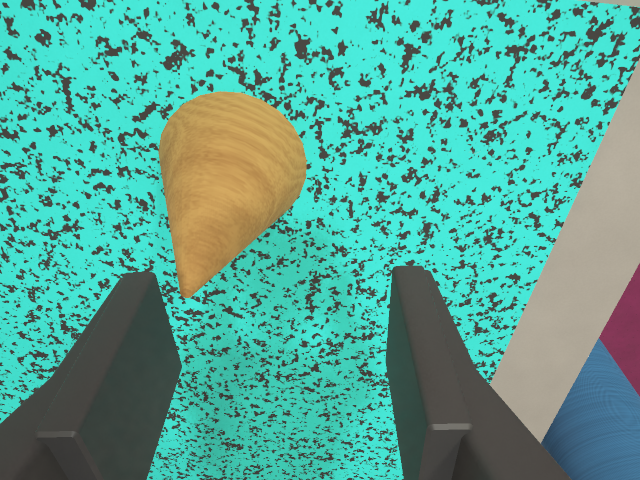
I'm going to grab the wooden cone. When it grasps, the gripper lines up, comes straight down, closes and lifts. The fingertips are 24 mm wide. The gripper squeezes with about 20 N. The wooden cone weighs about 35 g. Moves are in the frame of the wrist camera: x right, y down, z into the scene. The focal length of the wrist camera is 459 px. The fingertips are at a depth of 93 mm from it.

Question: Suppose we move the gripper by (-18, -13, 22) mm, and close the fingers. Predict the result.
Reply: It's held firmly, and lifts cleanly.

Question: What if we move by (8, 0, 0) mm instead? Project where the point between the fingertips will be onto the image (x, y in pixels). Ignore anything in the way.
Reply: (319, 320)

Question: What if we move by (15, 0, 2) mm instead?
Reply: (353, 318)
